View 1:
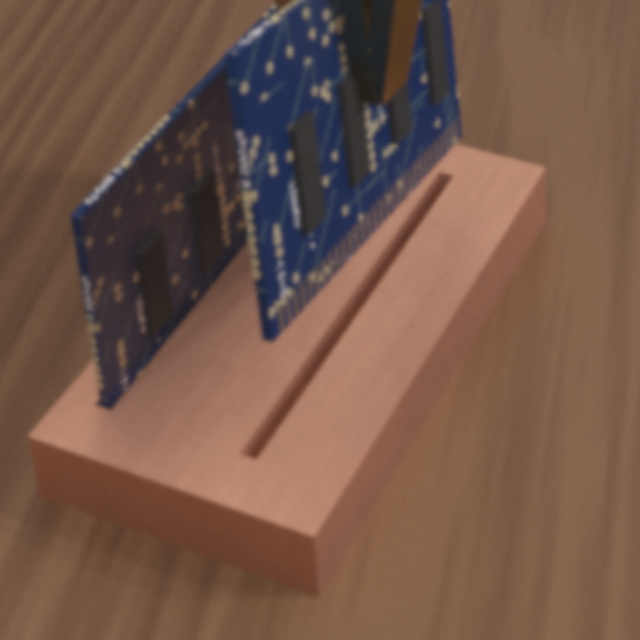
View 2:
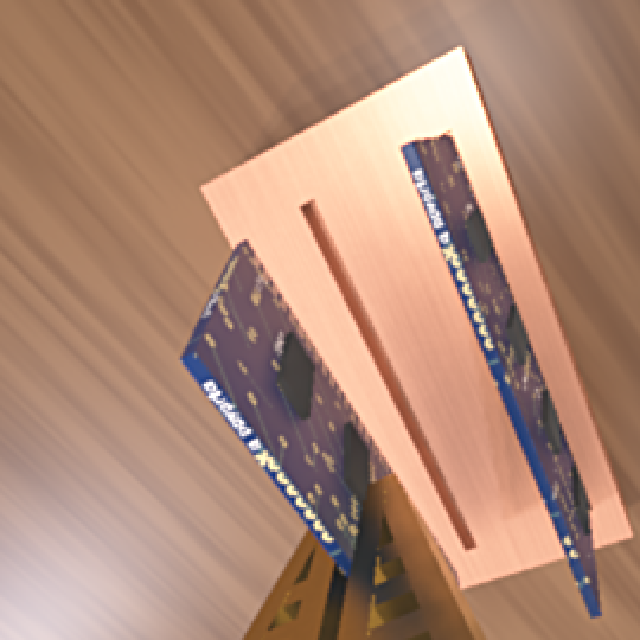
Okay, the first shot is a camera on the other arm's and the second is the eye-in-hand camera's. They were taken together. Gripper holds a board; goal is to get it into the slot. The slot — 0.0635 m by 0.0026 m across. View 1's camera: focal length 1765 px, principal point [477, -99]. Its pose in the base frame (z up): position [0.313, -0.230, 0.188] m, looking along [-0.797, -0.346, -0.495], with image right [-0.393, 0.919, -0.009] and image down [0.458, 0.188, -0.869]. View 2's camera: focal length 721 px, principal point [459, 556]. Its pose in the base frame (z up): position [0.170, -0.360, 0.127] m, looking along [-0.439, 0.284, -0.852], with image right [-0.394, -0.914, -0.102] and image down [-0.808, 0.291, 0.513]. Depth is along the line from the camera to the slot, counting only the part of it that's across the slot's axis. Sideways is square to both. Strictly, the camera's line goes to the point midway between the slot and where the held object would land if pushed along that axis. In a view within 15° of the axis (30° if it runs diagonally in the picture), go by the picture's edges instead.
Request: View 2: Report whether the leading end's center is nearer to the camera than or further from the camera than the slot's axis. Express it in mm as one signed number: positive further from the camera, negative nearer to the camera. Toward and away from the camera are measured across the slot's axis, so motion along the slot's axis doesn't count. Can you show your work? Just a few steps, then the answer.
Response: View 2: leading end at [364, 435], slot at [398, 396]
View 1: leading end at [373, 228], slot at [357, 301]
Let g be the gap along the axis, d the offset away from view 2's camera, and s the offset to the right in view 2
s ≈ -1.6 mm
In view 2 it looks 7.6 mm out along the axis: 0.36 g + 0.93 d + 0.02 s = 7.6
In view 1 it looks 9.7 mm out along the axis: 0.74 g + 0.09 d + 0.67 s = 9.7
Solving: g = 14.2 mm, d = 2.7 mm
Final answer: +2.7
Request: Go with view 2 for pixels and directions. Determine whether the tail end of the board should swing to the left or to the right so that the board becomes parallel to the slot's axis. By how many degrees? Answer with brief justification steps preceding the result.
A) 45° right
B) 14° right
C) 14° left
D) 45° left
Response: Leading end at [364, 435]
10 mm back along its center line: [366, 467]
If it were straight, that would be at [349, 461]
The difference has a component of 17.4 px to the right
At about 7.2 px/mm, that's 17.4 / 7.2 = 2.4 mm
Its tail end leans asin(2.4 / 10) = 14° that way, so its leading end points to the left
Final answer: C
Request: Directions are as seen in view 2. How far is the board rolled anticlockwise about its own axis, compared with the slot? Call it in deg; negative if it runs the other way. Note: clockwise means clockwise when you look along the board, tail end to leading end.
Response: +2
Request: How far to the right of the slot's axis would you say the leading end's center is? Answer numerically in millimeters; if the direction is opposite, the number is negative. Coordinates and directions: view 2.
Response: -1.6
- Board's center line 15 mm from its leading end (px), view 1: [362, 130]
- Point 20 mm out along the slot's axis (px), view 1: [351, 192]
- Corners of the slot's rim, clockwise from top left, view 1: [438, 172], [453, 176], [257, 459], [239, 453]
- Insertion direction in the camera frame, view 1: [0.01, 0.87, 0.49]
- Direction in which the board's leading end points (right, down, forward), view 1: [0.08, 0.96, 0.28]
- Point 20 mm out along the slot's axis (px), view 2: [374, 440]
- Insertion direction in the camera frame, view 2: [0.10, -0.51, 0.85]
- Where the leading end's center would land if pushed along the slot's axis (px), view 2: [382, 404]
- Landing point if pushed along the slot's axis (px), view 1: [377, 305]
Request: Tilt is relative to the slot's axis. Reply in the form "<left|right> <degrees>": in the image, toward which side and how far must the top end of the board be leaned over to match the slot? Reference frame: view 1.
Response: right 3
